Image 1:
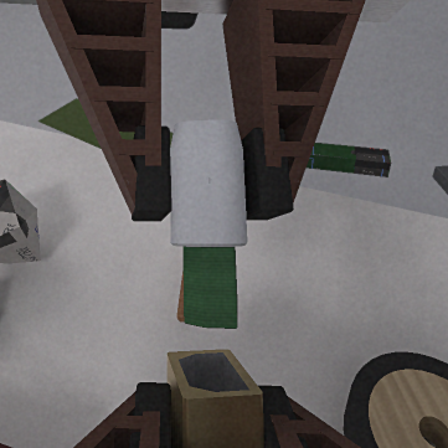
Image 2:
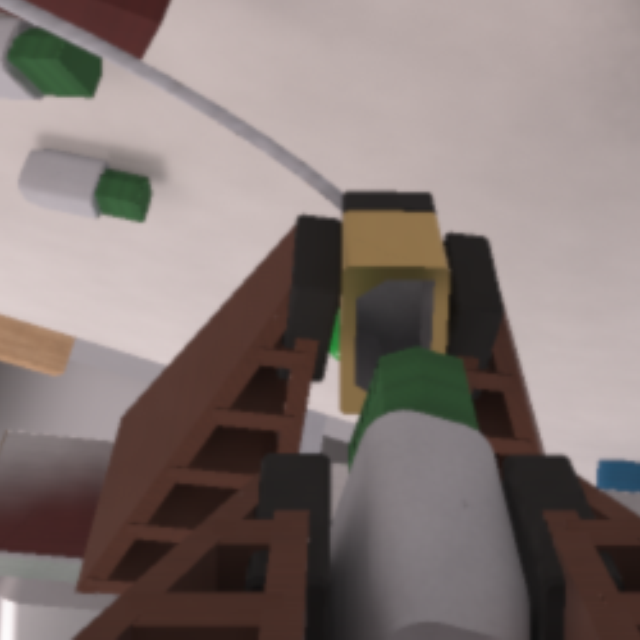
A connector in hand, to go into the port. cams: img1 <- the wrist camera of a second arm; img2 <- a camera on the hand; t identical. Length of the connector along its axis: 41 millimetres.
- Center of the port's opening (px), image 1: (209,370)
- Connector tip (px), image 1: (212,316)
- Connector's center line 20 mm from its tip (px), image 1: (209,220)
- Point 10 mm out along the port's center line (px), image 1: (208,320)
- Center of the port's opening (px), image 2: (393,342)
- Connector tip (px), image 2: (401,411)
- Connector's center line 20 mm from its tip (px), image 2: (414,529)
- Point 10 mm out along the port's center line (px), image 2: (397,389)
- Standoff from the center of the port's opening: 0.0113 m
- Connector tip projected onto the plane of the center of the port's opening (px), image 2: (395,356)
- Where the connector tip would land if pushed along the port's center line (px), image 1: (213,374)

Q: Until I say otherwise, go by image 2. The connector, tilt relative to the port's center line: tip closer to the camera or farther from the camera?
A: Farther

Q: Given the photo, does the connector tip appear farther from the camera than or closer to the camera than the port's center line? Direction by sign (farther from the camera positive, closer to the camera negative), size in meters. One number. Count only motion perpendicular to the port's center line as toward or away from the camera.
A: 0.0023

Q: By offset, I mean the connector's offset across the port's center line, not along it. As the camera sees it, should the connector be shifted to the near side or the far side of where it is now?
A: the near side

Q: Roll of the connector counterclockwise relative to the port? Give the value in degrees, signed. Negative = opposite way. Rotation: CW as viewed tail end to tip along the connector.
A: -17

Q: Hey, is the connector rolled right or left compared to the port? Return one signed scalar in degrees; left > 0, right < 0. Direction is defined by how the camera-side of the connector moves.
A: -17

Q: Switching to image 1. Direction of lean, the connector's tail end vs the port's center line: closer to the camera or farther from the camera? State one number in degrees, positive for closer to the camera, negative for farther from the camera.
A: -3
